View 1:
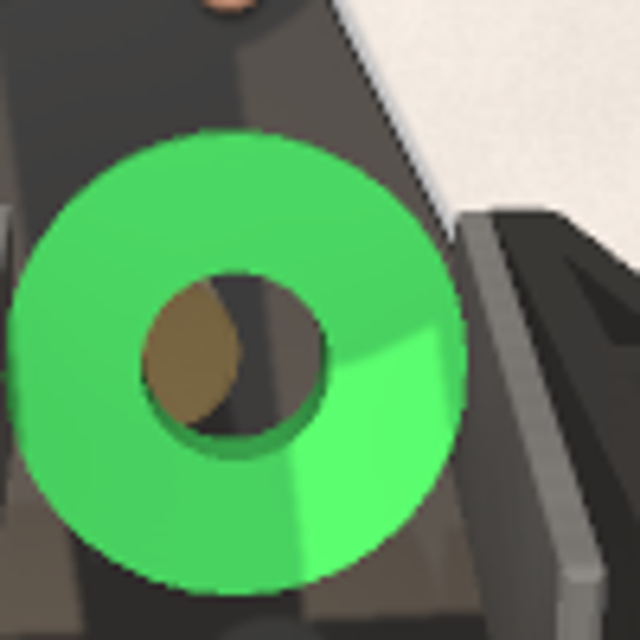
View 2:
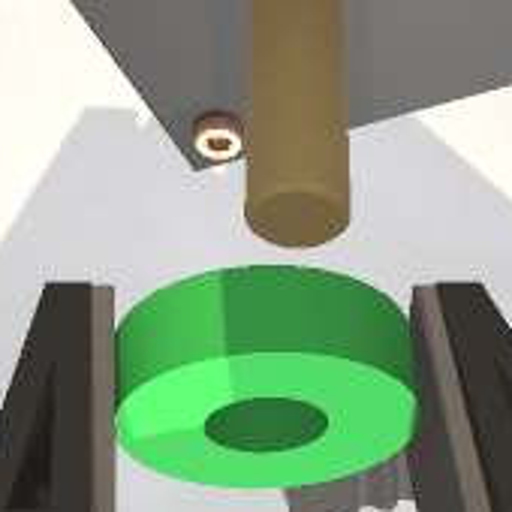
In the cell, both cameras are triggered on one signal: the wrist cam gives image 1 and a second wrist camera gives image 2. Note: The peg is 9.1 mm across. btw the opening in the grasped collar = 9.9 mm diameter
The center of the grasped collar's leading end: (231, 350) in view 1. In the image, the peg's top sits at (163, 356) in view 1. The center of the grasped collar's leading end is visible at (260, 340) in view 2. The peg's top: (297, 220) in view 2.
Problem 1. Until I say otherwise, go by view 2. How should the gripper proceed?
Tilt the grasped collar's rear end 4 degrees to the left and 5 degrees toward the viewer, pivoting on its leading end. Move the grasped collar 3 mm to the right and 2 mm toward the viewer. Then push it straight on.
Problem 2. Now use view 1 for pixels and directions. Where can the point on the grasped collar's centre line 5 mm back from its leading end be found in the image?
(234, 360)
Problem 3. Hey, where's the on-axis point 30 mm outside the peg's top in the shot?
(211, 477)
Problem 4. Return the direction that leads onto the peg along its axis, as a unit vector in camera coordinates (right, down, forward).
[-0.09, -0.18, 0.98]
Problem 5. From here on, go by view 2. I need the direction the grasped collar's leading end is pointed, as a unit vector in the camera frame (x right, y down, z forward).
[0.00, -0.80, 0.60]
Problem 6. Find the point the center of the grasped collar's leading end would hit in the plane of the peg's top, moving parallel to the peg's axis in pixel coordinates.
(261, 236)
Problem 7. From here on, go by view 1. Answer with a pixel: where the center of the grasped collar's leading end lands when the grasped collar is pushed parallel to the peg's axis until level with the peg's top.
(213, 315)
